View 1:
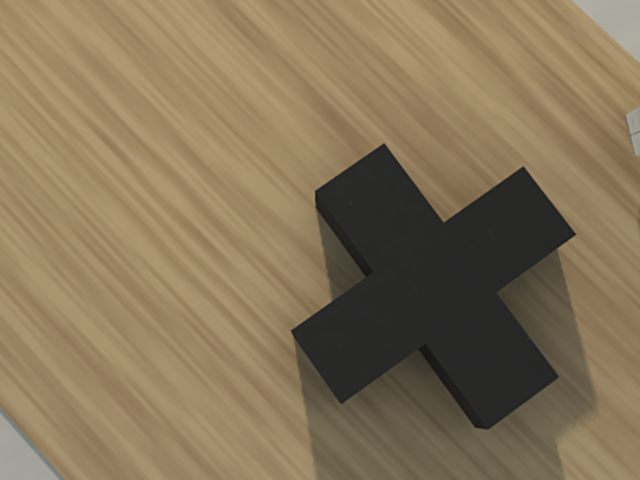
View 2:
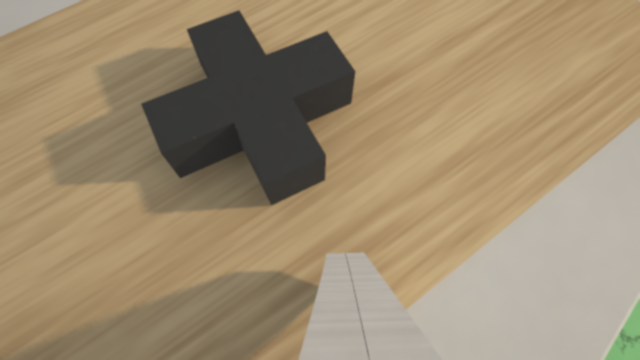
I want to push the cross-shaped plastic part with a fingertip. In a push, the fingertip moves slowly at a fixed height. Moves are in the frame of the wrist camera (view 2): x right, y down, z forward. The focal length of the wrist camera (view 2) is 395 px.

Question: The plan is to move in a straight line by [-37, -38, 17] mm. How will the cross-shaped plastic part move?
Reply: It slides, and turns clockwise by about 20° (seen from above).

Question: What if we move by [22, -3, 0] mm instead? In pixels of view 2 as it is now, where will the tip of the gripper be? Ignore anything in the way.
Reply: [409, 260]
